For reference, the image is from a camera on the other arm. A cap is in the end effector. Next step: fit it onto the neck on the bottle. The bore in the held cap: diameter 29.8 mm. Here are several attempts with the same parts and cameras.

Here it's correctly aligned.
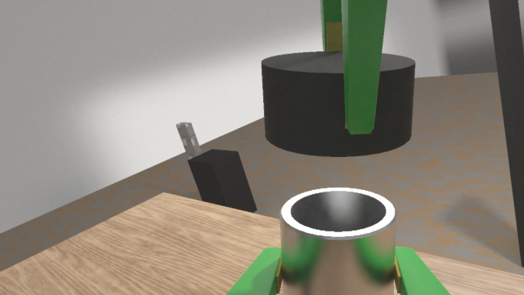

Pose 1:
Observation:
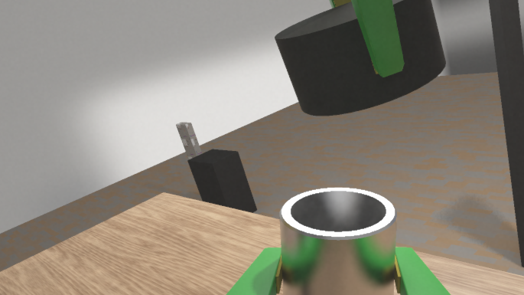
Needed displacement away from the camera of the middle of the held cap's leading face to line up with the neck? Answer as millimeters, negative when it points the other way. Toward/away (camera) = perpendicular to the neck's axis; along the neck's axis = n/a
-0.8

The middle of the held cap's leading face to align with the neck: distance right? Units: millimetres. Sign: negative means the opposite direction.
-7.5
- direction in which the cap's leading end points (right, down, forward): [0.31, 0.86, 0.40]
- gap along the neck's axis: 30.6 mm

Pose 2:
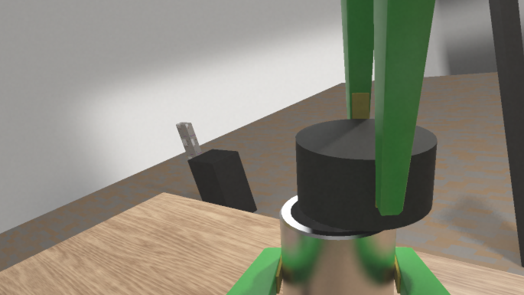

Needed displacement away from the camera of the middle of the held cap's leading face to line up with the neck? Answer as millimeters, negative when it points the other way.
-3.0

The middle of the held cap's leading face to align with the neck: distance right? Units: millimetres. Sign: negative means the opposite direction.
-6.5
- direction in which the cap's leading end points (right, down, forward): [0.00, 0.93, 0.36]
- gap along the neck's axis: 1.1 mm

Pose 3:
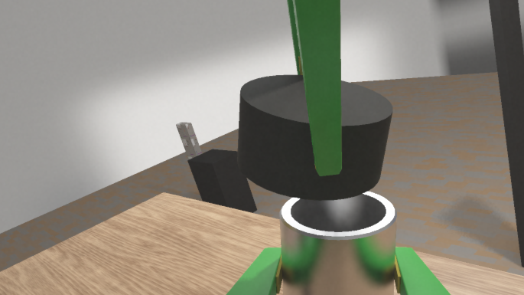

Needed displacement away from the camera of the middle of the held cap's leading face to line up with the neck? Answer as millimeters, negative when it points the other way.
0.7

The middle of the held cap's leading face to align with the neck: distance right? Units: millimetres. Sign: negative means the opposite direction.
6.7
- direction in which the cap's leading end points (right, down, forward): [-0.13, 0.89, 0.44]
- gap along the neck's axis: 11.9 mm

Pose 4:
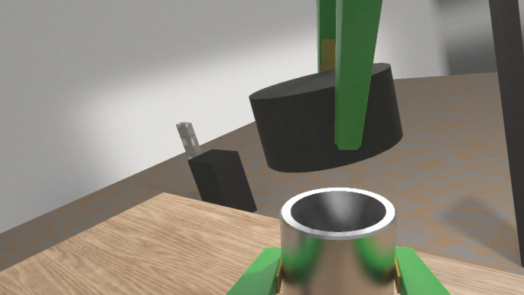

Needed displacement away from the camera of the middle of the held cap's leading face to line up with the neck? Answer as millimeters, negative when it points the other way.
-4.0

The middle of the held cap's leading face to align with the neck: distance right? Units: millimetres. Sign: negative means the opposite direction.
0.8
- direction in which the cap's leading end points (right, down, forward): [0.21, 0.93, 0.30]
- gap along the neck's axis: 14.6 mm
